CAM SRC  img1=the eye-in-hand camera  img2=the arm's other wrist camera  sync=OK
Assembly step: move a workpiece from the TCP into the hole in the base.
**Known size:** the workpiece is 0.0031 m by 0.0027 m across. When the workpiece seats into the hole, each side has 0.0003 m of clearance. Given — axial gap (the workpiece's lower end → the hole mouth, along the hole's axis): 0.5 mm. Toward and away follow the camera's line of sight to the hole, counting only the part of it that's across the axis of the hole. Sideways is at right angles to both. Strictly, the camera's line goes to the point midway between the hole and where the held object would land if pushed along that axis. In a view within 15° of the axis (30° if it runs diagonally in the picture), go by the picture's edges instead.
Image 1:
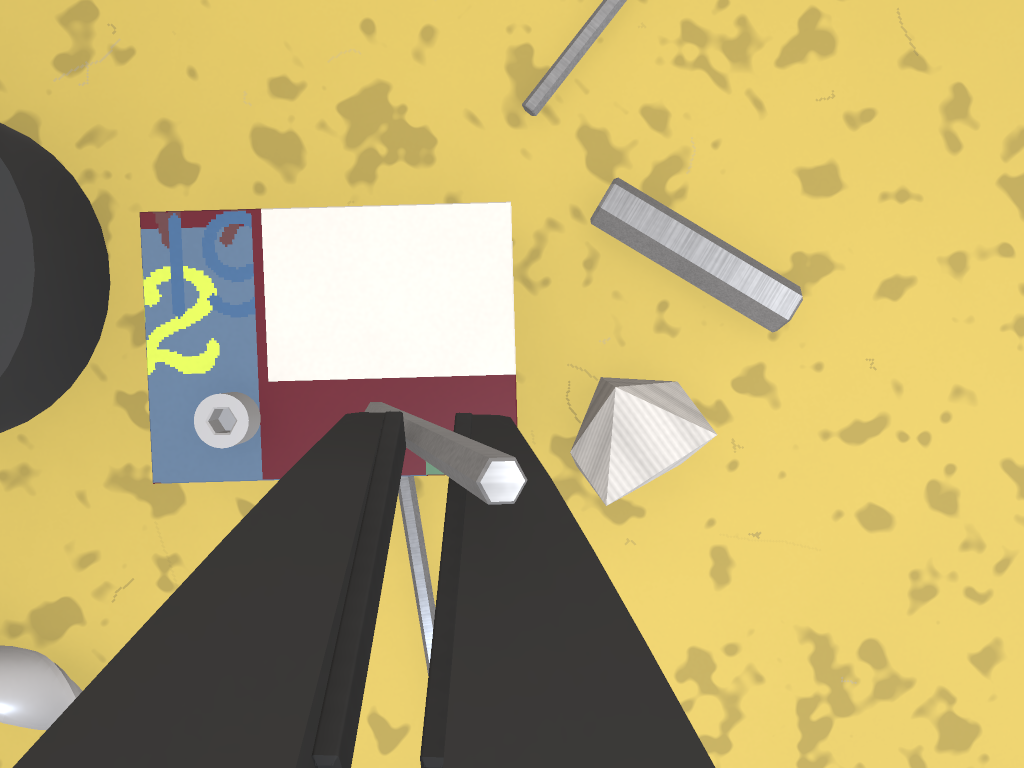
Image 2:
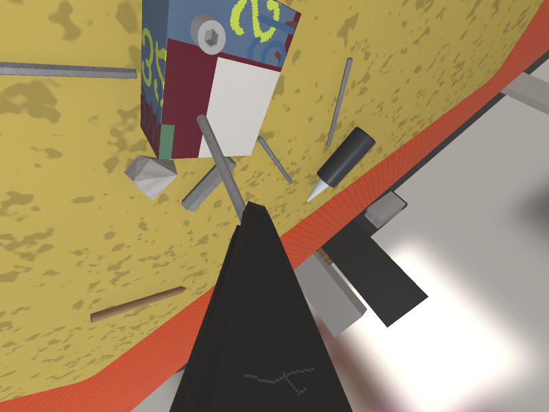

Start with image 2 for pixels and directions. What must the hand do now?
Swing the workpiece's back end 14° right and 10° closer to the camera, pivoting on its tip. Turn it 3° counterclockwise, as seen from its back end. Shift the workpiece 17 mm right and 13 mm closer to the camera. Then guide it straight in.
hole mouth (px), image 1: (221, 421)
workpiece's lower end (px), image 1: (375, 412)
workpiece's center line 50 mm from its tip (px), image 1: (465, 461)
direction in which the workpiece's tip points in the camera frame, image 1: [-0.30, -0.03, 0.95]
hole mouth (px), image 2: (212, 38)
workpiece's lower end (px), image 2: (201, 117)
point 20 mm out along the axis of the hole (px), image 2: (253, 73)
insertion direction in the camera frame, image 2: [-0.55, -0.69, 0.47]
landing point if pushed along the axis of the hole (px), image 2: (200, 116)
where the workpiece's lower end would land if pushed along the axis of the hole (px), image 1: (376, 411)
